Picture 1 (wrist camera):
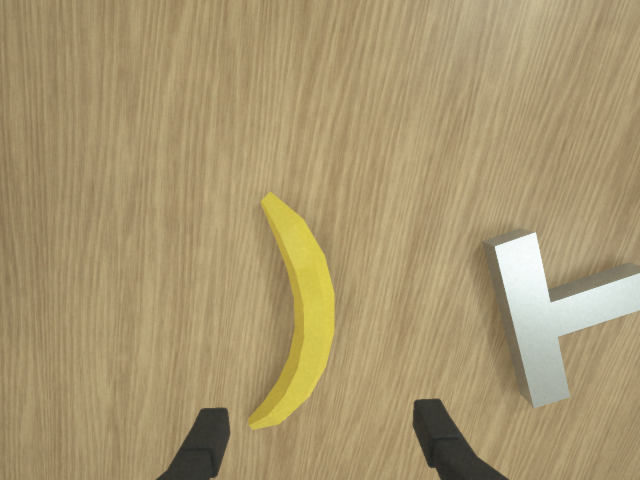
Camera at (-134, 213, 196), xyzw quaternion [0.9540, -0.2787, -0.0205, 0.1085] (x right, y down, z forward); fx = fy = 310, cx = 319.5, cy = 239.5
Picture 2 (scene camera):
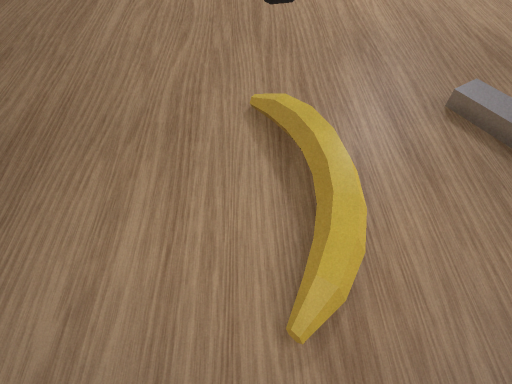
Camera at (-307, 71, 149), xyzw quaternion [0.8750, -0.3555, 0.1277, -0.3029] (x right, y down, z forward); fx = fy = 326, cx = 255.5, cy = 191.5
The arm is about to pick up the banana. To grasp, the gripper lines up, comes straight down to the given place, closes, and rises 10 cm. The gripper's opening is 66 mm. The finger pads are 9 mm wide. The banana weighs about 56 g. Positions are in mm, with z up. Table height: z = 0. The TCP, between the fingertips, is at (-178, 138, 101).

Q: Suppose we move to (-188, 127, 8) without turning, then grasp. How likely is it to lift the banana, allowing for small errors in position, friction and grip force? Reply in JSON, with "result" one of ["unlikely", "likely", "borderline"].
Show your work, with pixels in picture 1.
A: Open fingertips: (264, 329) and (363, 325)
Their height above the table: 8 mm
Way in: clear.
The fingers overlap it by 15 mm from their tips.
Width at the pads: 26 mm
Once gripped, the pads press on it about 5° from head-on.
Weight: about 56 g
Center of mass: (300, 327), 9 mm horizontally from the middle of where it's gripped
The pads can hold that.
Answer: {"result": "likely"}
